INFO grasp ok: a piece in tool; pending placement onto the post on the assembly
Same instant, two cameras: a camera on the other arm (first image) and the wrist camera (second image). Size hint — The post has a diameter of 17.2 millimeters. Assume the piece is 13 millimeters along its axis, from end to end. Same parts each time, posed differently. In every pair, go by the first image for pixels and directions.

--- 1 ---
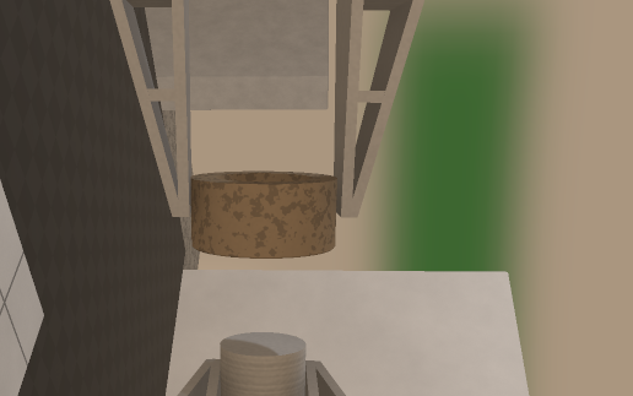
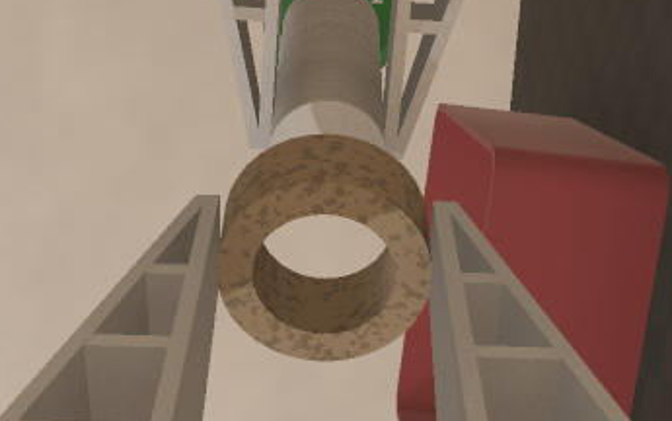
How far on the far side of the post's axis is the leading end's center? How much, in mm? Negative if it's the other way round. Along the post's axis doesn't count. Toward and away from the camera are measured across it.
0
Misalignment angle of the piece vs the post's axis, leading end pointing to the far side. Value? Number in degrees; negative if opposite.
0

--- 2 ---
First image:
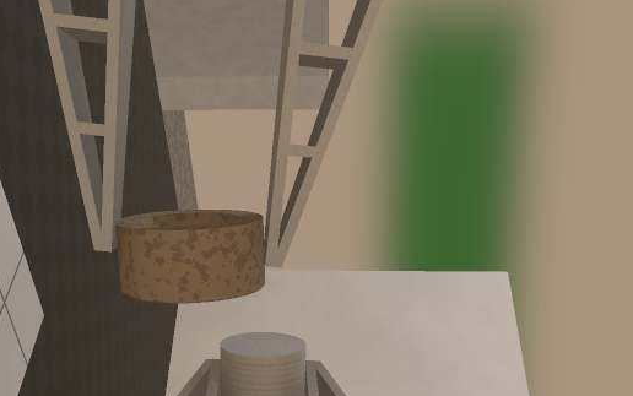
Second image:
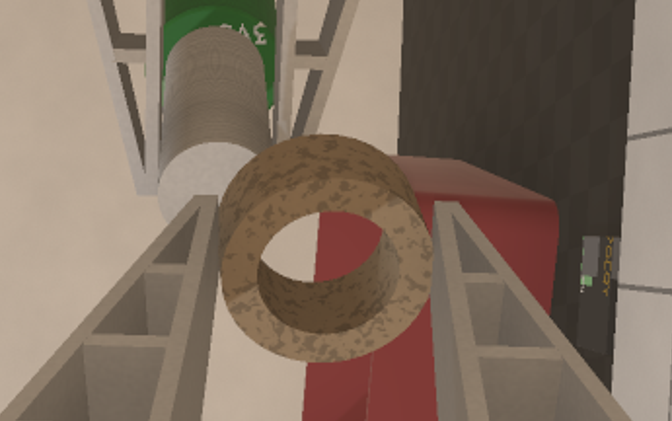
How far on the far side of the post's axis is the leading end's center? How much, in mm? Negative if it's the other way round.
-2
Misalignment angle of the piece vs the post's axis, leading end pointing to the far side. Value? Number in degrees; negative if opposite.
0
